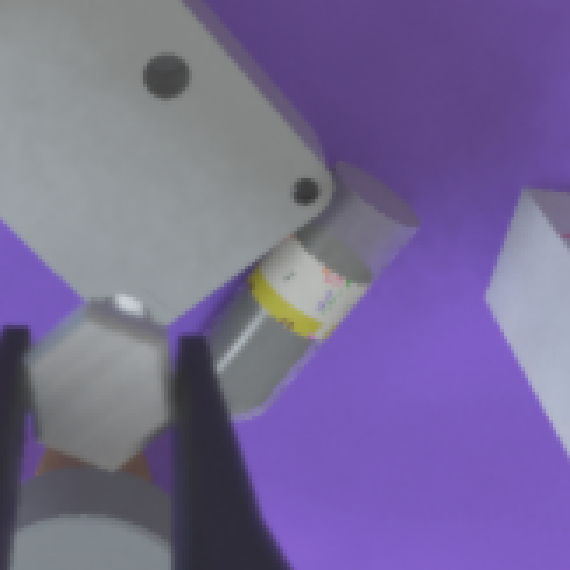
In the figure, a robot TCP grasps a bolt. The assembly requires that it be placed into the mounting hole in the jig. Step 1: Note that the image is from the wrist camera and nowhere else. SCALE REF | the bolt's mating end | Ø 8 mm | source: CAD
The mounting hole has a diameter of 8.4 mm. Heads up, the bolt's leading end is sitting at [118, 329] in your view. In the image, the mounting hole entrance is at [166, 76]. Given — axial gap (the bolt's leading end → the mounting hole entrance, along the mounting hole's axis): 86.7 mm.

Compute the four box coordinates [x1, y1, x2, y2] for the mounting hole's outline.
[143, 53, 190, 99]
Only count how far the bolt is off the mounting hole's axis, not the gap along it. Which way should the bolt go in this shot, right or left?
It should go right.
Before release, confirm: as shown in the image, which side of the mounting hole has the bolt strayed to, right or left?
Left
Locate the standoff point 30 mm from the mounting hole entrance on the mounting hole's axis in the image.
[170, 140]
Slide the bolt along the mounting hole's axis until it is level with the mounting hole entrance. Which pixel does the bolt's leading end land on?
[126, 75]
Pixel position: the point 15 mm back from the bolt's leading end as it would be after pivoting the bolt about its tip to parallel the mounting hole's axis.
[116, 409]
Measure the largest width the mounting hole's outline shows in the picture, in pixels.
47 px
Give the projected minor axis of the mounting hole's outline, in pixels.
45 px
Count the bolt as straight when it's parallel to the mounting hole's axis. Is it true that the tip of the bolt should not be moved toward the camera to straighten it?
No
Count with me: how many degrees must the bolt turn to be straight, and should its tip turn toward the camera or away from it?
20.7 degrees, toward the camera.
